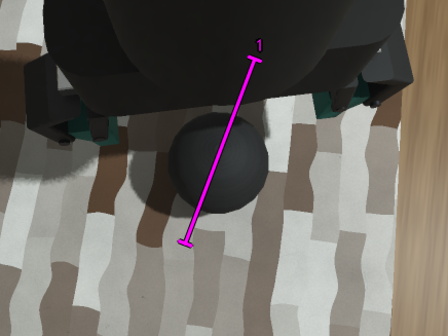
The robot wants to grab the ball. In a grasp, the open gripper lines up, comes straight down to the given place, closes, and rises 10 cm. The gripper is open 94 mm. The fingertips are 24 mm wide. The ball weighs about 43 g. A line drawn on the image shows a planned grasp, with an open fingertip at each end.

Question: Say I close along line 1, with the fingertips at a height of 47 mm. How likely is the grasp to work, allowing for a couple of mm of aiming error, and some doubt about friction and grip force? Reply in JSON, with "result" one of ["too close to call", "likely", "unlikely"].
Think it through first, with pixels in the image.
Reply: Open fingertips: [185, 243] and [254, 59]
Way in: clear.
The fingers overlap it by 5 mm from their tips.
They meet a corner or a slope.
That's too steep for friction to hold.
Answer: {"result": "unlikely"}
